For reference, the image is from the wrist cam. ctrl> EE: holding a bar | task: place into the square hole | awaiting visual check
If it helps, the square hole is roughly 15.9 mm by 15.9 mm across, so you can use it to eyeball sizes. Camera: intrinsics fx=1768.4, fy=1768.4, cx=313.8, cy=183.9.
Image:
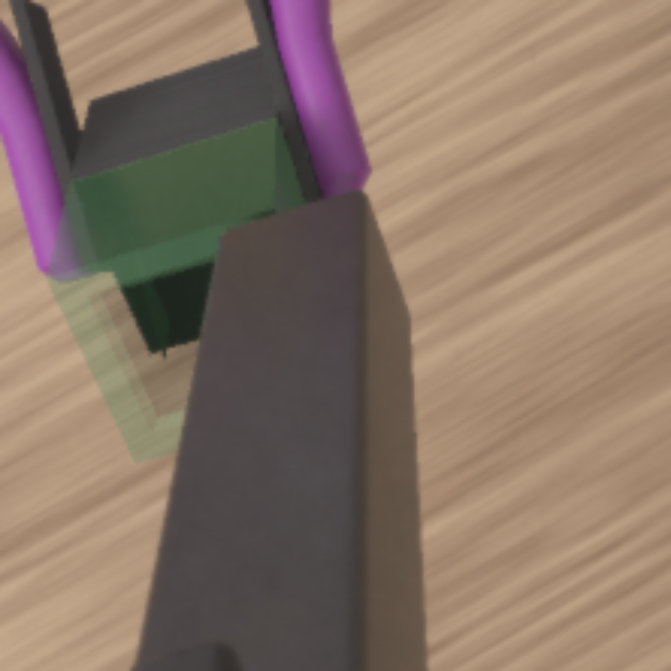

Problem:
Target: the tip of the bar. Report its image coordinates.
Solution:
(315, 278)

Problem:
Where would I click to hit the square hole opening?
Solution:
(201, 341)

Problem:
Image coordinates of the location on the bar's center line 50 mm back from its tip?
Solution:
(295, 570)

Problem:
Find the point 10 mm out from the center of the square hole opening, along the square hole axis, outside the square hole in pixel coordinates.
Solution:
(197, 396)

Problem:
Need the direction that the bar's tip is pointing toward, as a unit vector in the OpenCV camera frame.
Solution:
[0.03, -0.36, 0.93]

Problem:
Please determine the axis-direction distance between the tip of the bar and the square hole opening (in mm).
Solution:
5.7 mm

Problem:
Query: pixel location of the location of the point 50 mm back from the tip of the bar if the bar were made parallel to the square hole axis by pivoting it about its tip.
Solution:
(322, 633)

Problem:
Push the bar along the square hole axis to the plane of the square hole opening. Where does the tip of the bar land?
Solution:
(315, 248)

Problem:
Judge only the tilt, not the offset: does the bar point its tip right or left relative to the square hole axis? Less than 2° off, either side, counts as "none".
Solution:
right

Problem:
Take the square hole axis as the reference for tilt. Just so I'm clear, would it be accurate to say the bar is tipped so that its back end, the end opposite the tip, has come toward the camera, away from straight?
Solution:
Yes

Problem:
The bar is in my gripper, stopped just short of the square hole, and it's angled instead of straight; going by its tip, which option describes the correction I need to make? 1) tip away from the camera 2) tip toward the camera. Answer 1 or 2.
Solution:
2

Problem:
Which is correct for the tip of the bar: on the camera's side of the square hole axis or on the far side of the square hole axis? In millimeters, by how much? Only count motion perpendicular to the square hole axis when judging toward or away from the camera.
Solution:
camera's side, 11.3 mm

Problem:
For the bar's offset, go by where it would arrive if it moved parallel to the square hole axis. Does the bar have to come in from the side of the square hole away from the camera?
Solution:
No

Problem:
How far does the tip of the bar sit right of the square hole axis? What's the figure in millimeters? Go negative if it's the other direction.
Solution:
11.1

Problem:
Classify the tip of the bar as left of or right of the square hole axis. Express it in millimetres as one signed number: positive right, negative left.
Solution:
11.1

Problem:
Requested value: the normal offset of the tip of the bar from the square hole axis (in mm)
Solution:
15.8 mm
